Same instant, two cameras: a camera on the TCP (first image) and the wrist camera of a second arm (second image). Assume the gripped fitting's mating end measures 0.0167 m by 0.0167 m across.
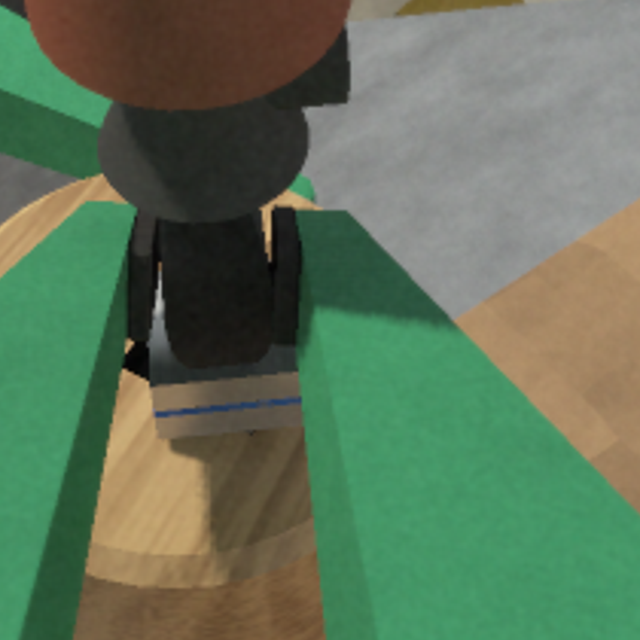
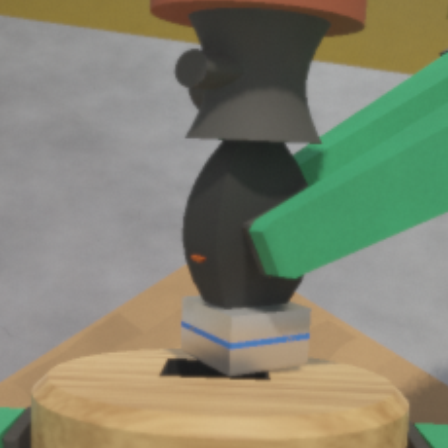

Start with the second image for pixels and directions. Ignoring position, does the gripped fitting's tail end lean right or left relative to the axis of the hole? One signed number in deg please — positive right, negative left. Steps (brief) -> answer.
Leading end at x=242, y=358
50 mm back along its center line: x=257, y=71
If it were straight, that would be at x=254, y=77
The difference has a component of 1.9 px right
At about 5.84 px/mm, that's 1.9 / 5.84 = 0.3 mm
Its tail end leans asin(0.3 / 50) = 0° that way
So: 0
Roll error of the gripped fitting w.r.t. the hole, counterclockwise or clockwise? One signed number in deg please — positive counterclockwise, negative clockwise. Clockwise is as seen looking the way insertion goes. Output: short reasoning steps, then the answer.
Across its leading end, its midline runs from x=205, y=363 to x=277, y=353
Matched to the hole, that would run from x=199, y=356 to x=286, y=360
So it's rolled about 33° counterclockwise
So: 33
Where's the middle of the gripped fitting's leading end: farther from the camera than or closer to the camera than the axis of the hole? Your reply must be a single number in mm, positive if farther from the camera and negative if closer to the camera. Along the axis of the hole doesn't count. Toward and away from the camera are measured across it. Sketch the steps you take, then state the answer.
The second image: leading end at x=242, y=358, hole at x=215, y=368
The first image: leading end at x=224, y=375, hole at x=220, y=342
Let g be the gap along the axis, d the offset away from the second image's camera, and s the offset to the right in the second image
s ≈ 4.8 mm
In the second image it looks 2.1 mm out along the axis: 0.98 g + 0.18 d = 2.1
In the first image it looks 0.9 mm across the axis (right is positive): 0.91 d - 0.42 s = 0.9
Solving: g = 1.6 mm, d = 3.2 mm
So: 3.2
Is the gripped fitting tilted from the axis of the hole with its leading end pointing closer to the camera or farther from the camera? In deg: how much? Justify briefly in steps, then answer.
If it were straight, the gripped fitting would be seen about 81° from end-on
It's seen about 73° from end-on
Its tail end leans 81 - 73 = 8° closer to the camera, so its leading end points farther from the camera
So: Farther, 8 degrees
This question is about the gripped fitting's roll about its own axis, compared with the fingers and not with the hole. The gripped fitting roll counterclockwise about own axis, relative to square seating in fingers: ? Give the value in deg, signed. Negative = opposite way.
6
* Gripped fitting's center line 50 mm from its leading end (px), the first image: x=194, y=46
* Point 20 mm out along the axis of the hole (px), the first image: x=229, y=239
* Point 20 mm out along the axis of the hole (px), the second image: x=219, y=256
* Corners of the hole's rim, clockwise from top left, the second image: x=167, y=358, x=265, y=361, x=271, y=380, x=158, y=376
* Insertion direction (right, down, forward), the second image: [-0.04, 0.99, 0.10]
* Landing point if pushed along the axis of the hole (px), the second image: x=242, y=366
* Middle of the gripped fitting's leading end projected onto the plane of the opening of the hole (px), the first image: x=224, y=383
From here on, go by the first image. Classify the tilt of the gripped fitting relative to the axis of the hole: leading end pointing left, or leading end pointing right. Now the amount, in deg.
Right, 7 degrees
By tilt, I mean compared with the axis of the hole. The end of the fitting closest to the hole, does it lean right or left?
It leans right.
